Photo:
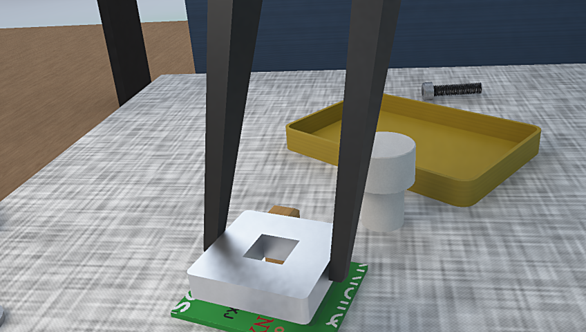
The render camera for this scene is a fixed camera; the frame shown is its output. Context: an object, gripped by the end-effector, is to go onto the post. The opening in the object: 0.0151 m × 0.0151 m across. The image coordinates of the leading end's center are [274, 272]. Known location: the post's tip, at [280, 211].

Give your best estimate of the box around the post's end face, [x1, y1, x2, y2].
[265, 205, 294, 219]
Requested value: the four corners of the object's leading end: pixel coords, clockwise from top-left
[248, 231], [351, 249], [307, 326], [189, 298]
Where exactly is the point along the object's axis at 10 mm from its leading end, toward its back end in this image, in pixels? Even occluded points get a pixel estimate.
[271, 249]
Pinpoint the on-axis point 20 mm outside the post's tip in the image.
[276, 170]
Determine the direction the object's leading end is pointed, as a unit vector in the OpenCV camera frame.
[0.07, 0.91, 0.42]
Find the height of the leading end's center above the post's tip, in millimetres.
1.0 mm
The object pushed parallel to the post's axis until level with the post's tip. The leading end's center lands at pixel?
[274, 275]
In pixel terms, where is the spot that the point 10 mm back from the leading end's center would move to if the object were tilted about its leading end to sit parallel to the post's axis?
[271, 249]
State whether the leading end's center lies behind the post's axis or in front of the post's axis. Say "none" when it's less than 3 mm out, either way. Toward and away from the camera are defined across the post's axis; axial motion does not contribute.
In front
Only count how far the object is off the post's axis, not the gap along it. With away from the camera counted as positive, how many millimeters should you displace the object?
44.2 mm
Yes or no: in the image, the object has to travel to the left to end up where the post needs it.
No
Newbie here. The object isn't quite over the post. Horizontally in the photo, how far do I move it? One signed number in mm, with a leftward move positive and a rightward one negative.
-4.6 mm
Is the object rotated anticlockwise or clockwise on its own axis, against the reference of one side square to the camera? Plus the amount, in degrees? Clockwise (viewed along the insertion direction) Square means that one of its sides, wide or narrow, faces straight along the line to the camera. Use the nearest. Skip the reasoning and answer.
Clockwise, 28.6 degrees
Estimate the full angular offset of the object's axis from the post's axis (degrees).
0.0 degrees
